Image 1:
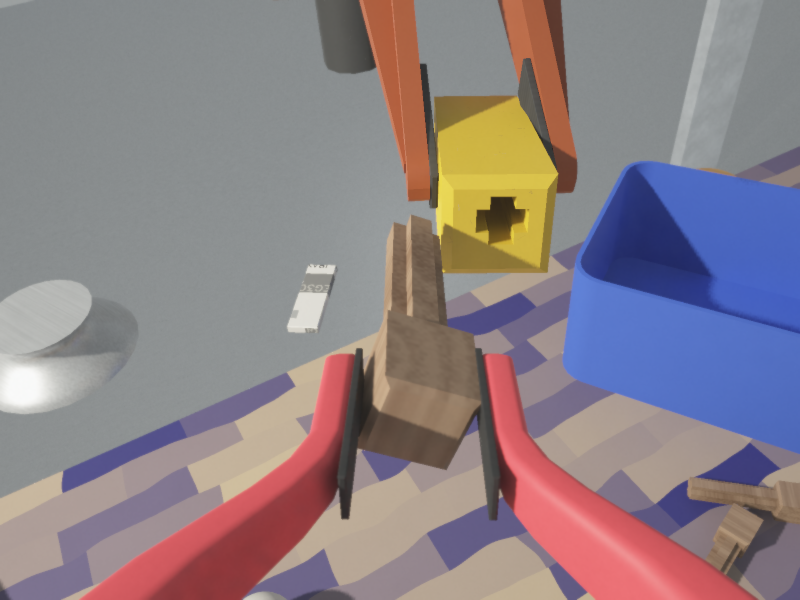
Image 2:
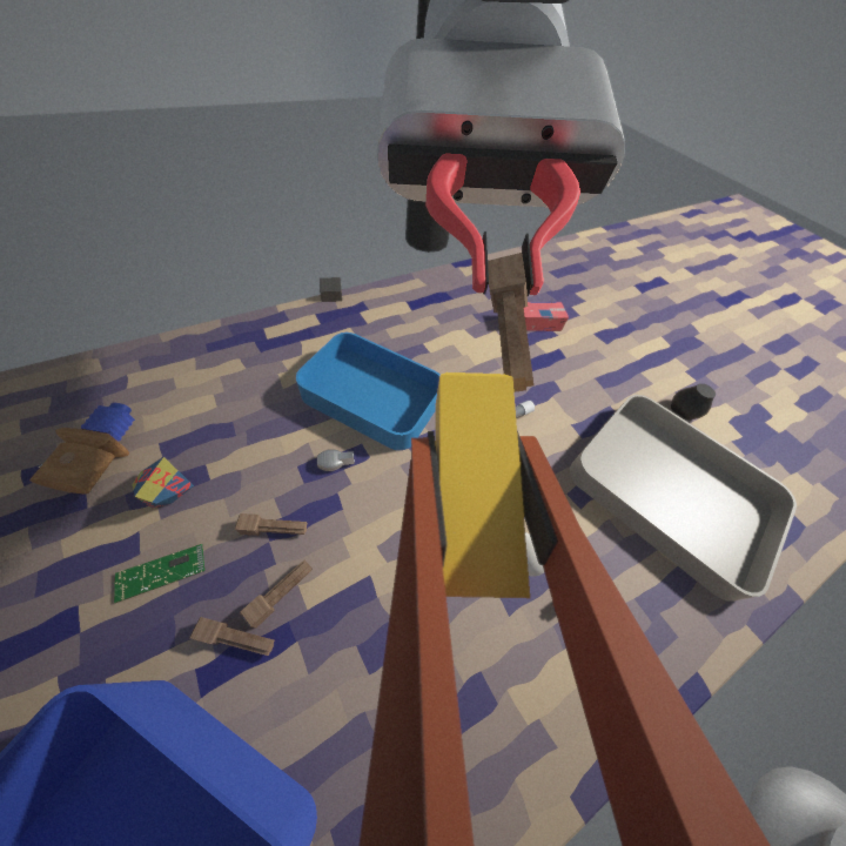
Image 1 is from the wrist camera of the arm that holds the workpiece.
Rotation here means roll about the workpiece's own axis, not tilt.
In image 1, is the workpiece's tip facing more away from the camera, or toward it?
away

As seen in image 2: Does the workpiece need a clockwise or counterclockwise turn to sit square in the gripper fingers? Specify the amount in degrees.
clockwise, 19.6 degrees

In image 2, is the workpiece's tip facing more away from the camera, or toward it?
toward
